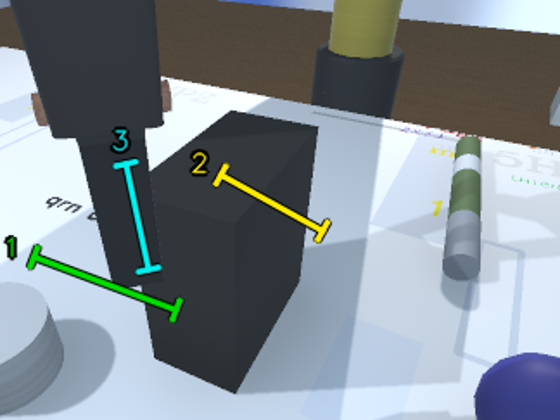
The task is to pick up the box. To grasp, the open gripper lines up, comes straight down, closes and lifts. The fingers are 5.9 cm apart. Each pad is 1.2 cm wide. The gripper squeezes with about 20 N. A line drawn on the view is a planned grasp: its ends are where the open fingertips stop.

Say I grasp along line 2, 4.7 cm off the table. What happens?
It's held firmly, and lifts cleanly.
